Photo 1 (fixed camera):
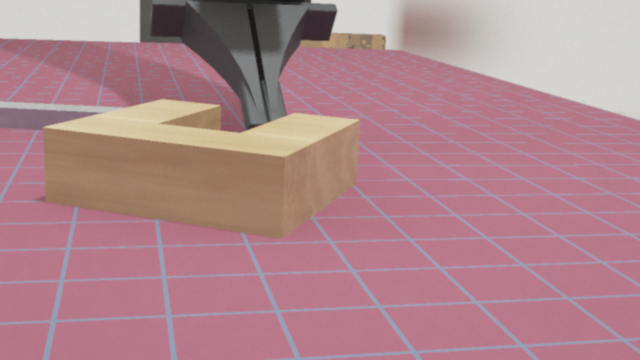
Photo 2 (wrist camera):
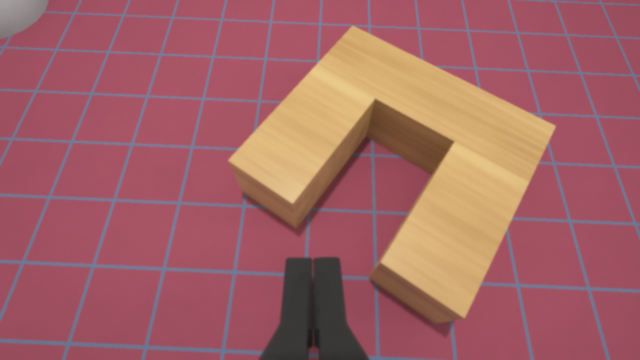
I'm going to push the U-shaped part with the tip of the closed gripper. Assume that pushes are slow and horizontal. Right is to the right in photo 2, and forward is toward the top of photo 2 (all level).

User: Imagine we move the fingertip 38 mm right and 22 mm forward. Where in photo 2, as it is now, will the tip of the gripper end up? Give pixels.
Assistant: (422, 202)

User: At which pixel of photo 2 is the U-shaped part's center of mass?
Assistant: (395, 152)

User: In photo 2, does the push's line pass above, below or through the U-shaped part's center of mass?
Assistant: Below it

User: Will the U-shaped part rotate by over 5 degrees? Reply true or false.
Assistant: true

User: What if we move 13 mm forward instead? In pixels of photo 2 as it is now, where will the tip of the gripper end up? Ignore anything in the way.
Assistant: (313, 228)
